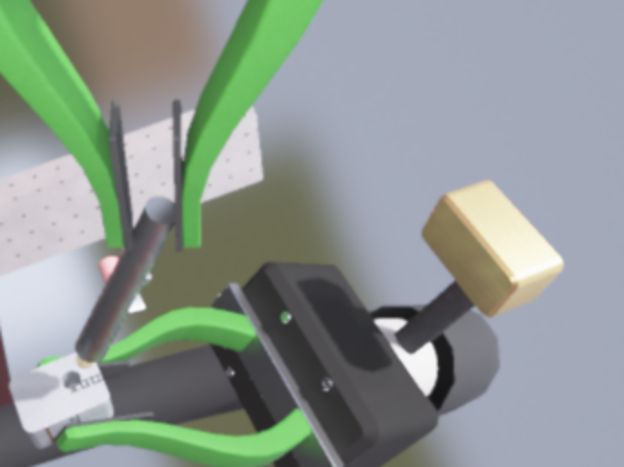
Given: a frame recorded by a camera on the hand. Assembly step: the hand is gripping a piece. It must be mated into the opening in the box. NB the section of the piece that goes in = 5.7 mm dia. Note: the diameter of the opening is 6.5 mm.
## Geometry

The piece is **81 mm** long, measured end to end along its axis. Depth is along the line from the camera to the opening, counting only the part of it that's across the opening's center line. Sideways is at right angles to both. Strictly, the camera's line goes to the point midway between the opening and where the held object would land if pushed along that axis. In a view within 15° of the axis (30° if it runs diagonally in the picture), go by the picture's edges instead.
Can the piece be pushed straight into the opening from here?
Not yet. Tilt the piece's tail end 18.2° to the left and 7.2° away from the viewer, pivoting on its tip. Move the piece 5.8 mm to the left and 2.4 mm away from the viewer. Then slide it straight in.
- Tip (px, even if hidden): (84, 361)
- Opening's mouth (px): (70, 379)
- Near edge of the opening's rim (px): (73, 388)
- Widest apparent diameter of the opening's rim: 20 px
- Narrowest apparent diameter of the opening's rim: 18 px
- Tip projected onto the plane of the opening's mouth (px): (89, 379)
